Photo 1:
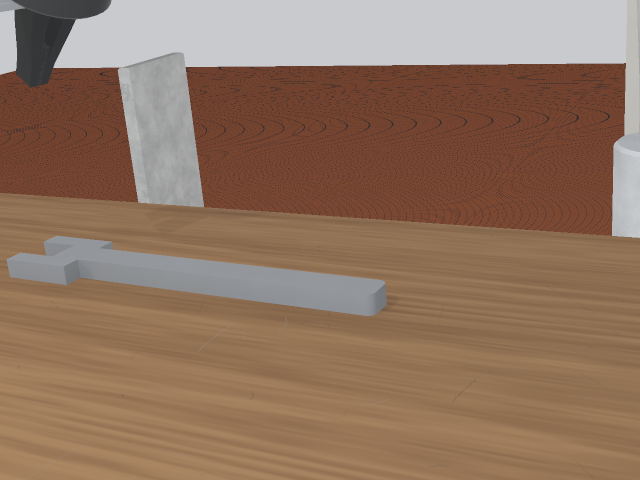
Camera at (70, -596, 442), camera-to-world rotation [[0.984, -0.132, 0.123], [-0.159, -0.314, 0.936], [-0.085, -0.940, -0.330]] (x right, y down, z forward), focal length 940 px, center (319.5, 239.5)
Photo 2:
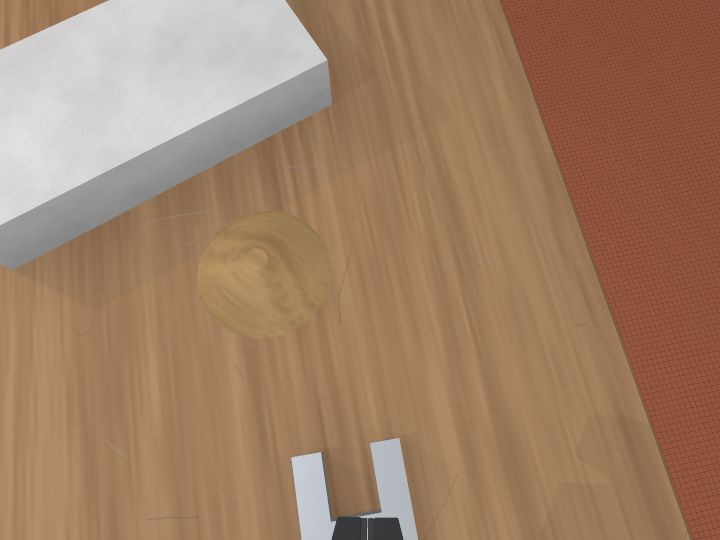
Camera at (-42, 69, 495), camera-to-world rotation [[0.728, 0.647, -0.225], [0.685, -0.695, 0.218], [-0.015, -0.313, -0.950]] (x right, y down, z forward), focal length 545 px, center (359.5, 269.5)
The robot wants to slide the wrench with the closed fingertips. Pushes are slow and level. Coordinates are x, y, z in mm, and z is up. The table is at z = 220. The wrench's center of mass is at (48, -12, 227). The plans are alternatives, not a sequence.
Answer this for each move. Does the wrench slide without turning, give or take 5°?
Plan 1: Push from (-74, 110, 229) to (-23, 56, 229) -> Yes.
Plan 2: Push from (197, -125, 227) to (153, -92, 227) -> Yes.
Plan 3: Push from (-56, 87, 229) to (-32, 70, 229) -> Yes.
